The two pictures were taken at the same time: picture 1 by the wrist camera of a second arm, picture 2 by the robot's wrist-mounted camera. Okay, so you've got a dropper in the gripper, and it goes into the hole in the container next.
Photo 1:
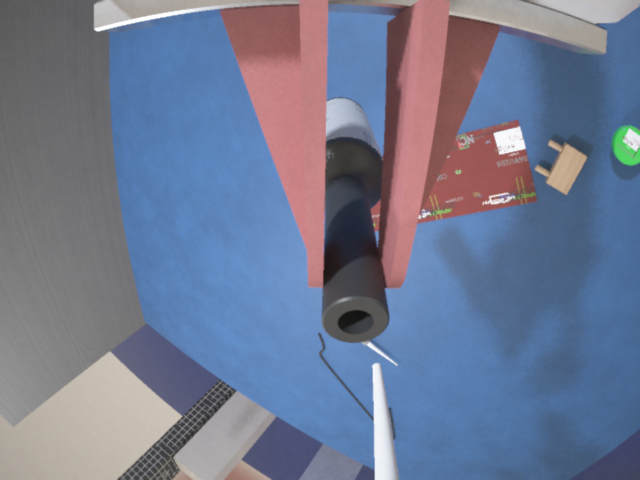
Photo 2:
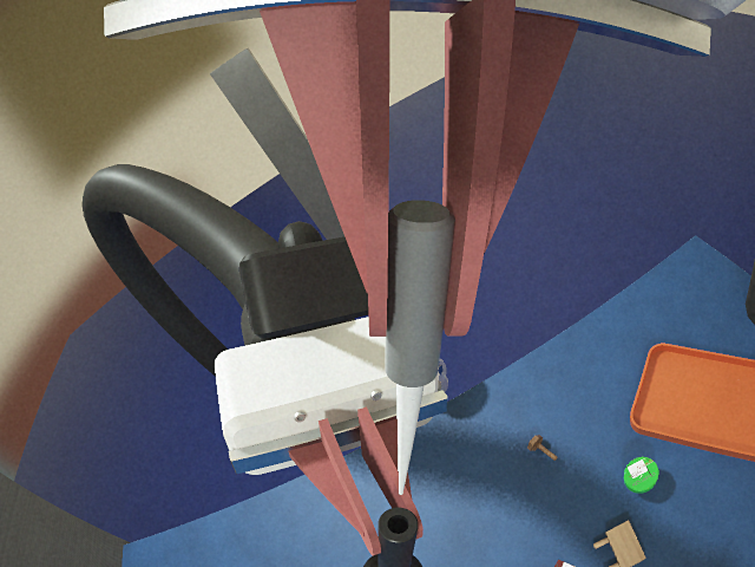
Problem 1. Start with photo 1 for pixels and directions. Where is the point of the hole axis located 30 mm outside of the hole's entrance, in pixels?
(363,475)

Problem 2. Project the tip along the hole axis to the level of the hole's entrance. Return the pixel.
(370,306)

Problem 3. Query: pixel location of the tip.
(376,365)

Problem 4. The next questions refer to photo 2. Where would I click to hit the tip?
(400,493)

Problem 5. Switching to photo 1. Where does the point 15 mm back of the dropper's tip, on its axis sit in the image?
(384,454)

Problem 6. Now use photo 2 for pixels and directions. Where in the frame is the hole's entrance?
(398,524)

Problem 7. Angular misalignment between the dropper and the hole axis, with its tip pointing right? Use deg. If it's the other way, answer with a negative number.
-0.2

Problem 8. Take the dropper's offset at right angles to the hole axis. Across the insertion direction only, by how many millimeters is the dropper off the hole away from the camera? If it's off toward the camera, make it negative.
+5 mm

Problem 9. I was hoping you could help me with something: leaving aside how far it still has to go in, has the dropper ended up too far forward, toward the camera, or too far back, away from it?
back

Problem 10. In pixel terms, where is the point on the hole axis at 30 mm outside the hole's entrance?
(401,481)

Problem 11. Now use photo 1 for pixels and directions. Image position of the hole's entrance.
(355,322)

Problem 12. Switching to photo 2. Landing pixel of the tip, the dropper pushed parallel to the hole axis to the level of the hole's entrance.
(399,511)

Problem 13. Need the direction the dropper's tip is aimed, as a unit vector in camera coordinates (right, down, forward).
[0.00, 0.83, 0.55]

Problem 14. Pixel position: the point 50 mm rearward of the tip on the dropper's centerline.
(410,385)

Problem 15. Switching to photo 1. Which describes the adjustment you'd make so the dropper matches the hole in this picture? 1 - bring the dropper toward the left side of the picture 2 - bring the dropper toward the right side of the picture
1
